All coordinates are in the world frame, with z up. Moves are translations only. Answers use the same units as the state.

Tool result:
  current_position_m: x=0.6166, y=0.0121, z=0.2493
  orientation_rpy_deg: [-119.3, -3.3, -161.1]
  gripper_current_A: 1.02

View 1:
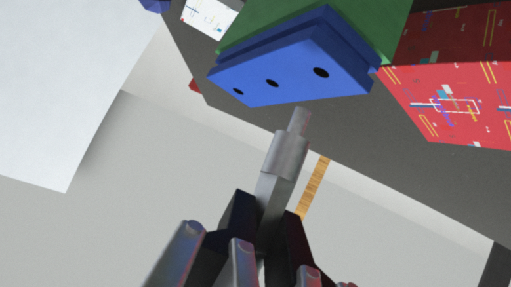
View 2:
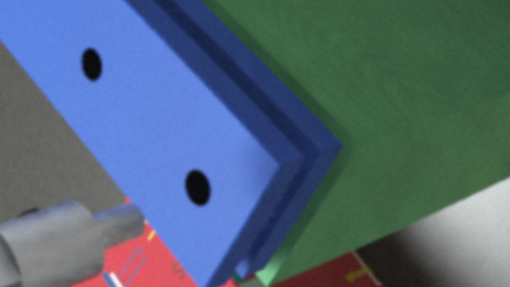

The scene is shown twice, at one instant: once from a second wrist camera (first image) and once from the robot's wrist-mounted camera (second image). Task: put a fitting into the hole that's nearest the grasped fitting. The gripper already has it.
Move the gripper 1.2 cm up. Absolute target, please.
x=0.6166, y=0.0121, z=0.2613
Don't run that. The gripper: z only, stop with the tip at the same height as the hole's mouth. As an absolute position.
x=0.6166, y=0.0121, z=0.2276
